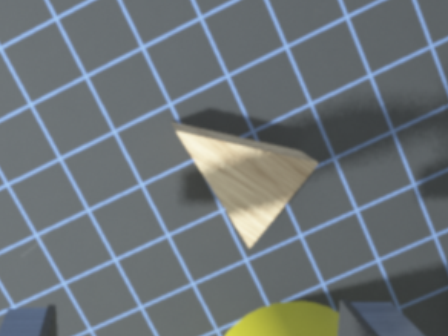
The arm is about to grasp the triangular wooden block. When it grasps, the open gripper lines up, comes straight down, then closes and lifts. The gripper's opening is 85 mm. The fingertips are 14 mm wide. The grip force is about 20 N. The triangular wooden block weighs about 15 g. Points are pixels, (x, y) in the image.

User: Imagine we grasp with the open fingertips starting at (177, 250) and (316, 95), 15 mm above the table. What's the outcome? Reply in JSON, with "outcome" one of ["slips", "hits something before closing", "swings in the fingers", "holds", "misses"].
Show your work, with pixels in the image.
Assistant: Way in: clear.
The fingers overlap it by 6 mm from their tips.
Width at the pads: 33 mm
Once gripped, the pads press on it about 20° from head-on.
Weight: about 15 g
Center of mass: (242, 174), 1 mm horizontally from the middle of where it's gripped
The pads can hold that.
Answer: {"outcome": "holds"}
